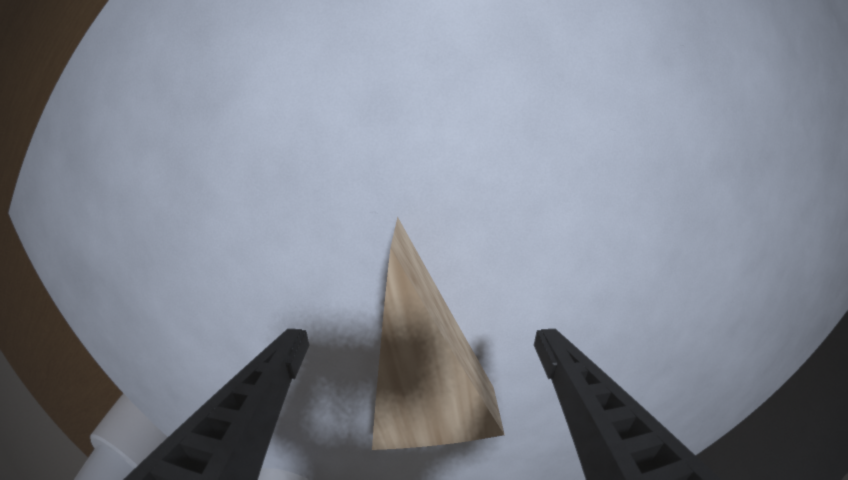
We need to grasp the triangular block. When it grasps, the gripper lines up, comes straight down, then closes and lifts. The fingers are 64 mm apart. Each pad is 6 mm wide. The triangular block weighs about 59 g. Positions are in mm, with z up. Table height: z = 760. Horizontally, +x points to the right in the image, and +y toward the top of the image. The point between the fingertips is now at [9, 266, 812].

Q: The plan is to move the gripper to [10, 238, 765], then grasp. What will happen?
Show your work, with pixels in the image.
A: Open fingertips: [350, 326] and [497, 325]
Their height above the table: 5 mm
Way in: clear.
The fingers overlap it by 27 mm from their tips.
Width at the pads: 31 mm
Once gripped, the pads press on it about 15° from head-on.
Weight: about 59 g
Center of mass: [425, 372], 17 mm horizontally from the middle of where it's gripped
The pads can hold that.
Answer: It's held firmly, and lifts cleanly.
